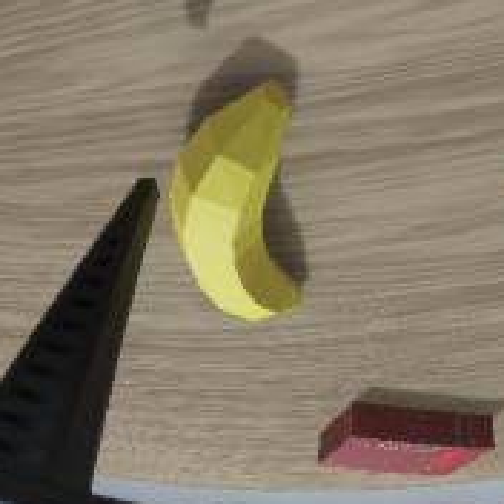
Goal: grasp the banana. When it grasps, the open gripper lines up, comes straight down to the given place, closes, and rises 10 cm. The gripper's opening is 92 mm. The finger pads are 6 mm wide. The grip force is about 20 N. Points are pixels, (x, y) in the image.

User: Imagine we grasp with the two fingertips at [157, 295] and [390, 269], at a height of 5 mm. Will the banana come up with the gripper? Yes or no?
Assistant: Yes
